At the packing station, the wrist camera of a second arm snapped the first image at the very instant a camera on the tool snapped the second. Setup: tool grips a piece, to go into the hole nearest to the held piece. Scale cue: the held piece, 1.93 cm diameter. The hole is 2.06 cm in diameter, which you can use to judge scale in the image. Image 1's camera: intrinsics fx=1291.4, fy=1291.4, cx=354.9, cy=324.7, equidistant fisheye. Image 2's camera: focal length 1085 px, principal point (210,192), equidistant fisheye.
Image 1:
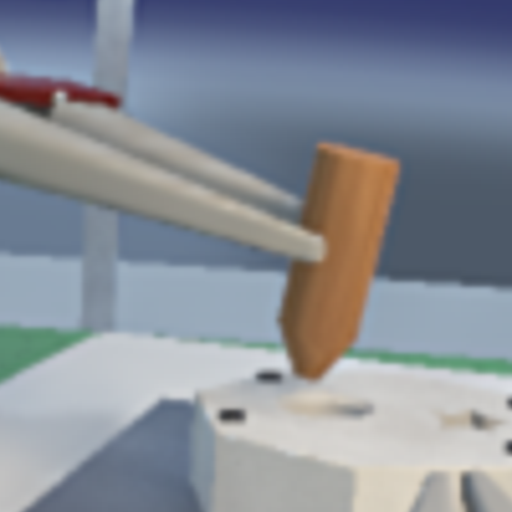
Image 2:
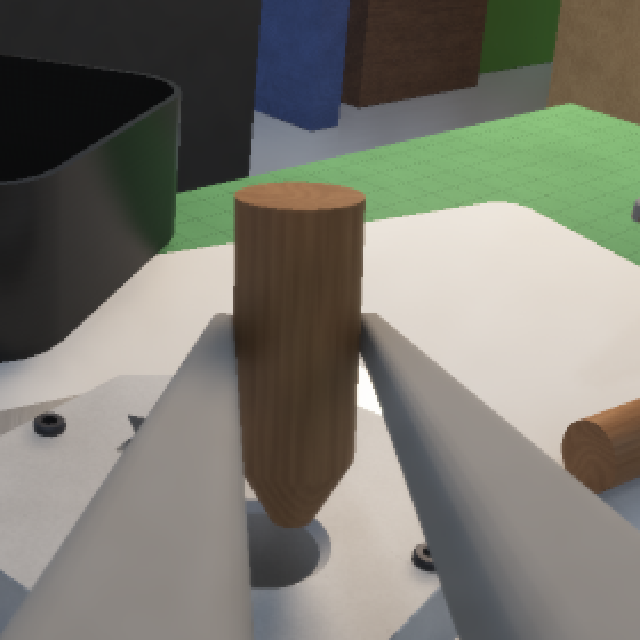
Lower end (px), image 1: (306,375)
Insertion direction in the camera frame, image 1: [-0.08, 0.98, 0.18]
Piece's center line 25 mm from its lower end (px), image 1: (330,274)
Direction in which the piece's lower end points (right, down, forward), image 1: [-0.23, 0.95, 0.22]
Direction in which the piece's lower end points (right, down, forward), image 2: [0.00, 0.98, 0.21]
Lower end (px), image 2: (291,517)
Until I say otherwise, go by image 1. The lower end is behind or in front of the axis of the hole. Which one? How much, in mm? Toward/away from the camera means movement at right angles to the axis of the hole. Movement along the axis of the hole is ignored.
2.1 mm in front
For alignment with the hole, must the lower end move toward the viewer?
No
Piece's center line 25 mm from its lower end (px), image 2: (295,376)
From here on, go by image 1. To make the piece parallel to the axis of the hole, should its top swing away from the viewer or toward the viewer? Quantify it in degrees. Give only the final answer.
2.7 degrees away
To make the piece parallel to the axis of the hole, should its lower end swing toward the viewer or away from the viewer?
Toward
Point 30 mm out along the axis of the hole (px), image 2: (275,390)
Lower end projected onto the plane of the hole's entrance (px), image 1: (304,405)
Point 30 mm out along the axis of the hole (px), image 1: (333,280)
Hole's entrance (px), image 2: (259,541)
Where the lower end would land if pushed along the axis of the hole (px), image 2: (287,551)
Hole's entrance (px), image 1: (324,404)
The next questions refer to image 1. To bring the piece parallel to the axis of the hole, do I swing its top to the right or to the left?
Left
